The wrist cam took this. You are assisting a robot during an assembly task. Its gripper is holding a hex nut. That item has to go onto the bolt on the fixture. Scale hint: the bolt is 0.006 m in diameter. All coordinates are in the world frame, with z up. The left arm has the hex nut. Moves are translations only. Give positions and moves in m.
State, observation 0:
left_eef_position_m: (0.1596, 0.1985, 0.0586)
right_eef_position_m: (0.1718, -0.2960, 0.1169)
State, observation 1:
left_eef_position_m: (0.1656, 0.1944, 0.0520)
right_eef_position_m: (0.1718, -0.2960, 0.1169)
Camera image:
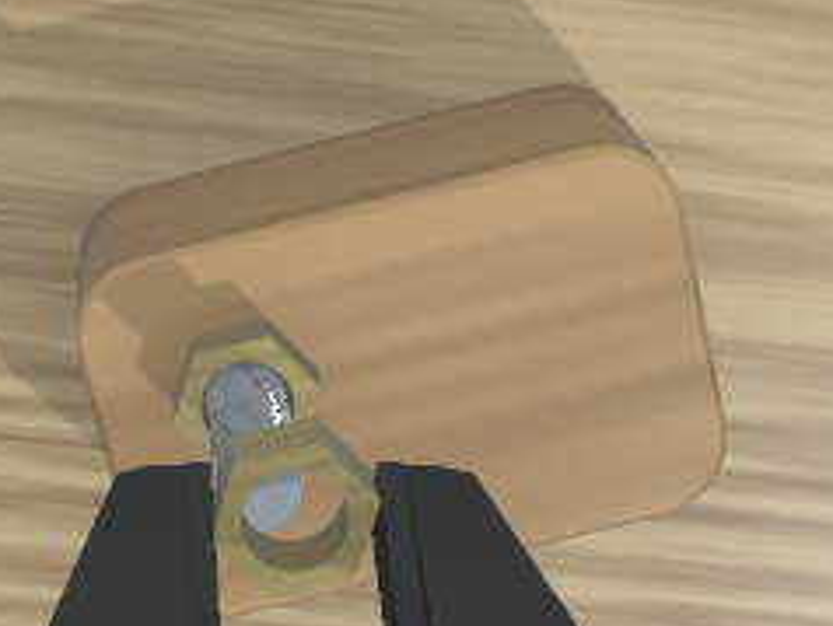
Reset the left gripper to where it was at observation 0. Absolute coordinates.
(0.1596, 0.1985, 0.0586)
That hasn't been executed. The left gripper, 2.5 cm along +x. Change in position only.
(0.0250, 0.0000, 0.0000)
